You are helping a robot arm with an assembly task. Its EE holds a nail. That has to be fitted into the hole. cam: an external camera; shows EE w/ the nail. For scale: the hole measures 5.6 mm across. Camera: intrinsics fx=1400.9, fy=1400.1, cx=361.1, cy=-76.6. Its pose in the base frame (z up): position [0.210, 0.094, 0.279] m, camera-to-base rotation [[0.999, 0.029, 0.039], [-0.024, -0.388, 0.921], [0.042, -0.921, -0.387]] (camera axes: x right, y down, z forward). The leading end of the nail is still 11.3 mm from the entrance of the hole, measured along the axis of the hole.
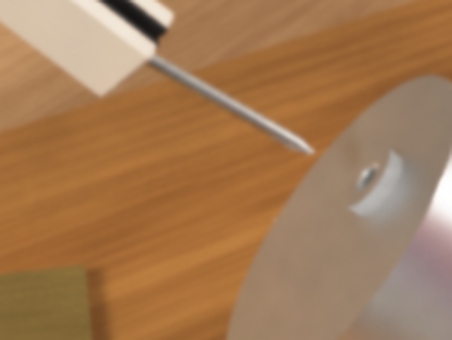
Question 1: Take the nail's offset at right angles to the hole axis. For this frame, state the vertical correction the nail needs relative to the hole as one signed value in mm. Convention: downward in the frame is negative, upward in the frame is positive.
+2.6 mm
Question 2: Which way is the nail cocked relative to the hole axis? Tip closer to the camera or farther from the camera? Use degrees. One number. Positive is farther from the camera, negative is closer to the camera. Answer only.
-7.5
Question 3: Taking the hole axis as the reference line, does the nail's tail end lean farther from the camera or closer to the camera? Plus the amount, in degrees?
farther, 7.5 degrees
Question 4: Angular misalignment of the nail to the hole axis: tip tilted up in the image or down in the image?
up
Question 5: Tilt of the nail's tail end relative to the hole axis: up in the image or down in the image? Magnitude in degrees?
down, 6.0 degrees
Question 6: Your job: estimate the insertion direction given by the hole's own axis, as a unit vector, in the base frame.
[0.79, -0.04, -0.61]
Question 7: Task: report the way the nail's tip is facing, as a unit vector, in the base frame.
[0.87, -0.11, -0.48]
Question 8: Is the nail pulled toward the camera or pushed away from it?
pushed
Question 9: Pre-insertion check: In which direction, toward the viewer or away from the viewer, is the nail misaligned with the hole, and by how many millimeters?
Away from the viewer, 3.4 mm
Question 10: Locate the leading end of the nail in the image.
(313, 153)
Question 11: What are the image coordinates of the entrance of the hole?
(367, 176)
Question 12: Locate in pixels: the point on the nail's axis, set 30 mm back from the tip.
(187, 81)
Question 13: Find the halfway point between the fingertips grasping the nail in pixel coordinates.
(139, 57)
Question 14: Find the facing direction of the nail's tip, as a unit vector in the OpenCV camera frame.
[0.85, 0.51, 0.12]
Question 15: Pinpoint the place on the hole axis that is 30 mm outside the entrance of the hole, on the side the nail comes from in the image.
(253, 93)
